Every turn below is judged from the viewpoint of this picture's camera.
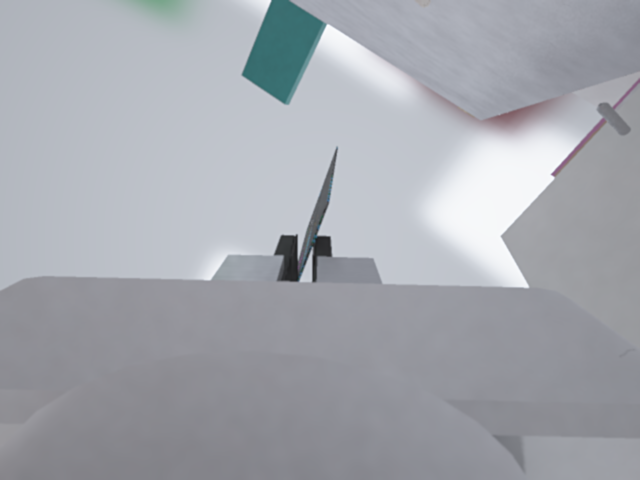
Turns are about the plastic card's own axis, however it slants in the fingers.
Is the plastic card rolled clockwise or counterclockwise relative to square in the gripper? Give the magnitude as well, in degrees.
18 degrees clockwise
